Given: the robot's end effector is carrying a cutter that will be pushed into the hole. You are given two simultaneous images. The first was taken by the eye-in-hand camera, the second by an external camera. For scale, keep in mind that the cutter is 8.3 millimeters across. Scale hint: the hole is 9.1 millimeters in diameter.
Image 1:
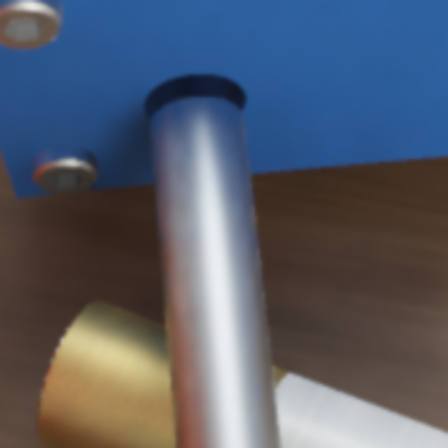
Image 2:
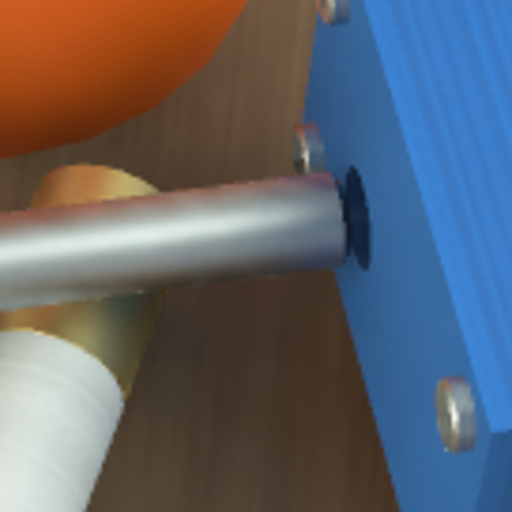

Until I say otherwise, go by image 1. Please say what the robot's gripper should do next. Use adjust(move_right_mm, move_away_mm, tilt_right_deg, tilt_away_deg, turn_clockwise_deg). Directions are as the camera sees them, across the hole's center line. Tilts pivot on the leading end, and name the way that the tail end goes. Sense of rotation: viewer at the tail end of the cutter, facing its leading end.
adjust(0.0, 0.2, 0, 0, 0)
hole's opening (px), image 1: (195, 103)
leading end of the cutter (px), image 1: (195, 115)
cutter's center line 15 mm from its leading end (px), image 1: (210, 267)
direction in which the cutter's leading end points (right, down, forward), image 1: [-0.11, -0.93, 0.36]
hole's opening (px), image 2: (358, 218)
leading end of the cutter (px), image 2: (342, 218)
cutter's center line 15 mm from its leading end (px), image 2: (172, 240)
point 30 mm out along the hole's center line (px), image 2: (17, 262)
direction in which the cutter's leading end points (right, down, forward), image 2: [0.98, -0.10, 0.18]
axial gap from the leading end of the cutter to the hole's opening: 1.4 mm
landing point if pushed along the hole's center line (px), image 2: (358, 216)
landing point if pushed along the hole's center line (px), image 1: (194, 101)
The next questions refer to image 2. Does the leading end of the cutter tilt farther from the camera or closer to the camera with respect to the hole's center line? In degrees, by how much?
0°
